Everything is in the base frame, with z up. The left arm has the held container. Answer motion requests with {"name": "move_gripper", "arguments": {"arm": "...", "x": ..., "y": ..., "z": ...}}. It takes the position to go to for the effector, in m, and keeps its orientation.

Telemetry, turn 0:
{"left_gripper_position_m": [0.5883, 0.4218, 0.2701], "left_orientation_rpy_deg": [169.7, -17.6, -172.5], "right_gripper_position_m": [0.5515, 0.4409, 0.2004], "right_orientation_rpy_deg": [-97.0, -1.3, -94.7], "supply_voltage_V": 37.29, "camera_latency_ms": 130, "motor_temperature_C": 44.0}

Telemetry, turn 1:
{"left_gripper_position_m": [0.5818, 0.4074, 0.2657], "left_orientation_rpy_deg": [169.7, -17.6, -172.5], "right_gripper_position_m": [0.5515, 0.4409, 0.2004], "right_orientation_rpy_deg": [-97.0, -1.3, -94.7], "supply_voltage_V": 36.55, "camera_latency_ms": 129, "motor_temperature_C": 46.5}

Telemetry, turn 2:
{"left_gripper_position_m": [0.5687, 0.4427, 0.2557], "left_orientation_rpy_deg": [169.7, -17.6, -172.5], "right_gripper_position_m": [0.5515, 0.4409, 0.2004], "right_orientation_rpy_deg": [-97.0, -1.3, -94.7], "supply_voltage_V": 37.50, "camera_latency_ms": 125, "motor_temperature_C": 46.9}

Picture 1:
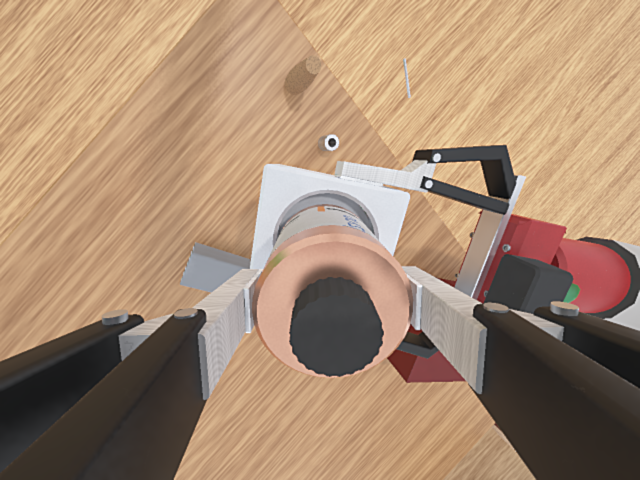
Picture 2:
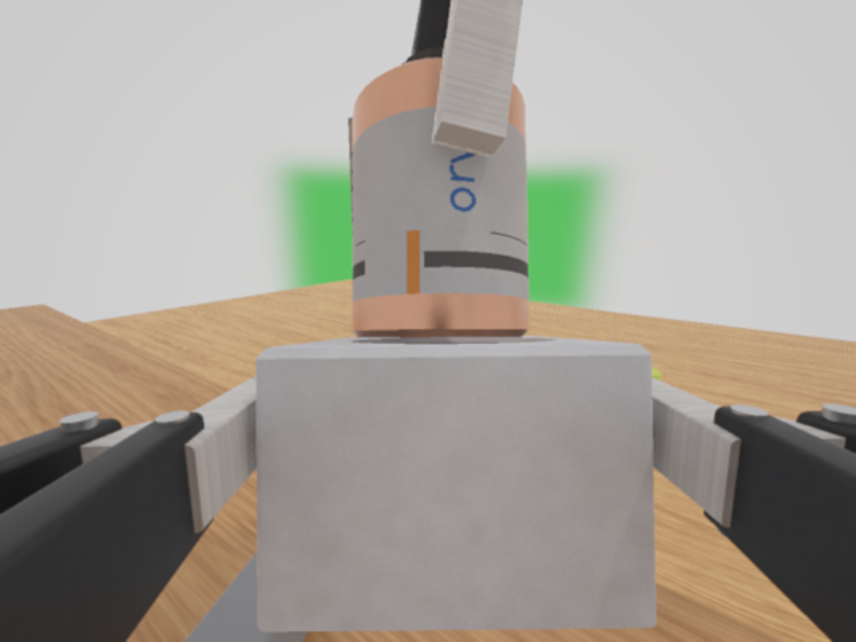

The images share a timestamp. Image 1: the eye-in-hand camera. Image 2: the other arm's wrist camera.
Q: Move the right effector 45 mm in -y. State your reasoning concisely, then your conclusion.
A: Now at [0.5515, 0.4409, 0.2004]
Move by [0.0000, -0.0450, 0.0000]
x: 0.5515 + 0.0000 = 0.5515
y: 0.4409 - 0.0450 = 0.3959
z: 0.2004 + 0.0000 = 0.2004
Answer: {"name": "move_gripper", "arguments": {"arm": "right", "x": 0.5515, "y": 0.3959, "z": 0.2004}}
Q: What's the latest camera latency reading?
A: 125 ms
